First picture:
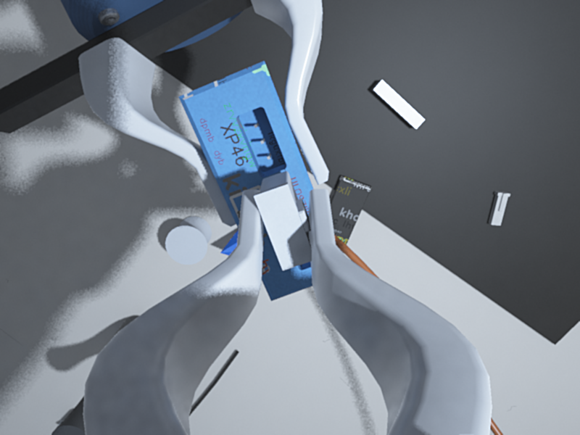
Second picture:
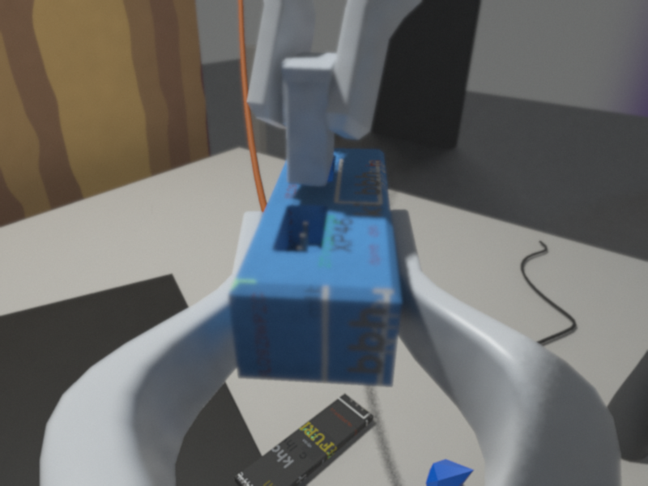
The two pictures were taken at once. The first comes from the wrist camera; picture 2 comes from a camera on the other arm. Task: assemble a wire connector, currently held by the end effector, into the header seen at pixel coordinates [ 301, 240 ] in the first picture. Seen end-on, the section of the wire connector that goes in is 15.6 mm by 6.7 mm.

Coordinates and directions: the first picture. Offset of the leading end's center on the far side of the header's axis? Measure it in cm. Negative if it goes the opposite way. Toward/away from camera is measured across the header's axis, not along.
-1.1
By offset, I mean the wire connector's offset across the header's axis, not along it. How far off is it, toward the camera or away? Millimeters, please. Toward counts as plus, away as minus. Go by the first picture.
+11 mm
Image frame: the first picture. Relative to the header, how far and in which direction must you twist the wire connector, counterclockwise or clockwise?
Twist it 1.9° counterclockwise.
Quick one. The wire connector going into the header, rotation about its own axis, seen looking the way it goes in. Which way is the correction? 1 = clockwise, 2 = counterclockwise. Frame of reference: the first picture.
2
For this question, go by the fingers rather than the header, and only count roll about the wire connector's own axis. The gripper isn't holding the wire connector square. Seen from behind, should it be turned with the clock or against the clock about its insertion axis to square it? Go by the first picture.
It should be turned with the clock.
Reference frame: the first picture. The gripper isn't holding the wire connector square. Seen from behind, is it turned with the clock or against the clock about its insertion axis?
It's turned against the clock.
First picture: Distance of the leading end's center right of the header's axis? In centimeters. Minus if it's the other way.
-0.3
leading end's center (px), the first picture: [285, 203]
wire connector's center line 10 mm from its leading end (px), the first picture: [285, 215]
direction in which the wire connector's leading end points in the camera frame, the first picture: [-0.01, -0.30, 0.96]
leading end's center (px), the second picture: [311, 169]
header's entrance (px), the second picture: [317, 166]
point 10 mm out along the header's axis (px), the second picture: [317, 119]
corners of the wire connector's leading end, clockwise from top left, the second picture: [300, 154], [333, 156], [325, 186], [286, 184]
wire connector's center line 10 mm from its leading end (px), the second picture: [312, 115]
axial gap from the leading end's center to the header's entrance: 0.4 cm
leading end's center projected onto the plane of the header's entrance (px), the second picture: [312, 188]
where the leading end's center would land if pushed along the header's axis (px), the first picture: [285, 200]
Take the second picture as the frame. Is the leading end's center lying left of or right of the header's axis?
left
